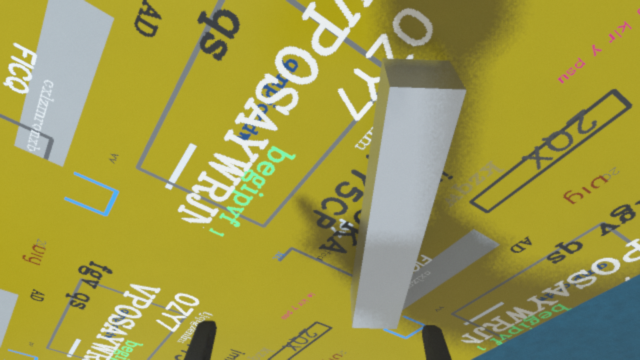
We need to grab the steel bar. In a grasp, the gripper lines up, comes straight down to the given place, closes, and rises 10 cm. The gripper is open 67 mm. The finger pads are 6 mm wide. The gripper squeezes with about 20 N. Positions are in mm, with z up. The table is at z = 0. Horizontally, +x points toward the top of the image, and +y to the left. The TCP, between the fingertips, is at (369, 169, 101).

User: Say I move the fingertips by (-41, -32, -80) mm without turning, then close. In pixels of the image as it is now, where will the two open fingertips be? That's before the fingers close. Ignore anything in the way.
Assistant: (319, 232) and (442, 235)

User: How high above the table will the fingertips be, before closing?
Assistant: 22 mm

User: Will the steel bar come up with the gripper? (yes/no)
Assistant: yes
